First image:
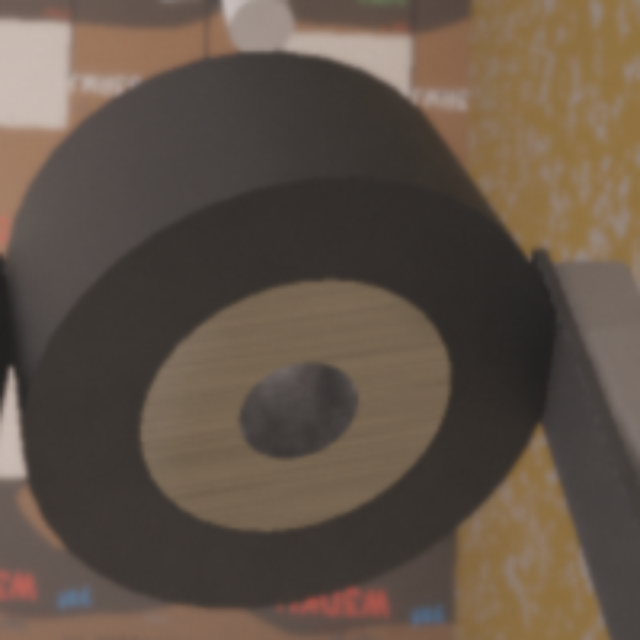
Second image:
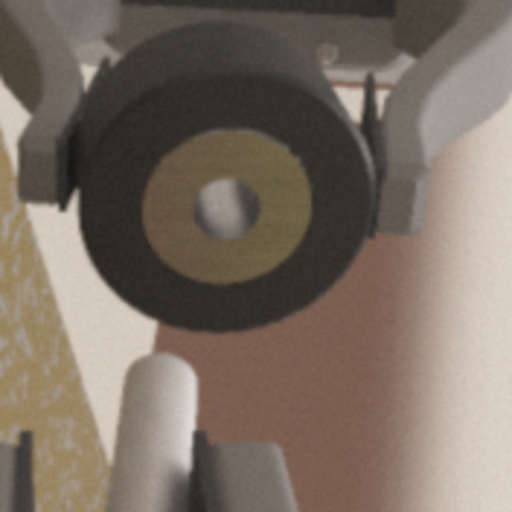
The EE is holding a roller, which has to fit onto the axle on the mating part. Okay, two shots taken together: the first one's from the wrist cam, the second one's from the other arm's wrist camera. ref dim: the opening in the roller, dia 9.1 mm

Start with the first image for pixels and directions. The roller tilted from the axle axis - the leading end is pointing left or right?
left
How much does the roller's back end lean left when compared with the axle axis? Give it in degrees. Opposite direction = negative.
-7.3
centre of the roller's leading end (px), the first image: (239, 254)
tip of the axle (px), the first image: (261, 27)
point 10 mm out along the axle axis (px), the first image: (271, 67)
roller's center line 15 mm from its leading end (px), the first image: (282, 368)
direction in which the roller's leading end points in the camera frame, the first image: [-0.21, -0.44, 0.87]
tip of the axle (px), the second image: (160, 384)
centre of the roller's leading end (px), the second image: (226, 209)
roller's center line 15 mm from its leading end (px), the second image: (213, 165)
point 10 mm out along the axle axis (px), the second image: (165, 333)
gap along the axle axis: 43.5 mm
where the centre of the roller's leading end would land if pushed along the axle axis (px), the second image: (224, 391)
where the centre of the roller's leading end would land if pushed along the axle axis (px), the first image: (204, 31)
